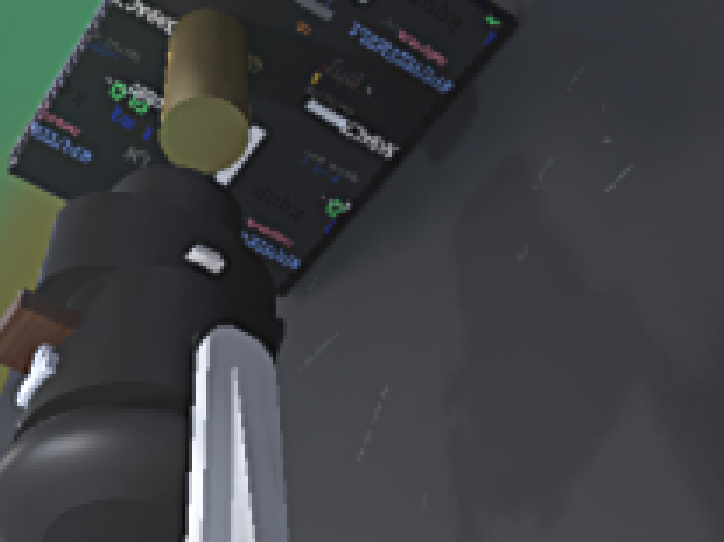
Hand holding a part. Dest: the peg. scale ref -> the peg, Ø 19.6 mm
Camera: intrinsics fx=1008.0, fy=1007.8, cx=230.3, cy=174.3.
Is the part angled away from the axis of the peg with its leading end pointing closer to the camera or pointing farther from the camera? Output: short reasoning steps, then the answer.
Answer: Leading end at [172, 221]
50 mm back along its center line: [145, 439]
If it were straight, that would be at [155, 428]
The difference has a component of 12.4 px farther from the camera
At about 4.86 px/mm, that's 12.4 / 4.86 = 2.6 mm
Its tail end leans asin(2.6 / 50) = 3° that way, so its leading end points closer to the camera
=> closer
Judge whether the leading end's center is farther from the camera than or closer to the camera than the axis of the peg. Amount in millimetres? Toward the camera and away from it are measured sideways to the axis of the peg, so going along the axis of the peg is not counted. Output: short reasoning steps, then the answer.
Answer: Leading end at [172, 221], peg at [204, 136]
Gap along the axis ≈ 36.6 mm
Pushed straight on, it lands at [181, 121]
Its miss has a component of 13.0 px closer to the camera
Scale that way ≈ 4.0 px/mm
Offset = 13.0 / 4.0 = 3.2 mm
=> 3.2 mm closer
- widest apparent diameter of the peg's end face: 90 px
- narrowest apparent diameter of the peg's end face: 77 px
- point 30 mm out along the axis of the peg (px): [201, 217]
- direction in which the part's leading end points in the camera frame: [0.03, -0.59, 0.81]
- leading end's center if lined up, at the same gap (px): [200, 237]
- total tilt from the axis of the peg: 3 deg
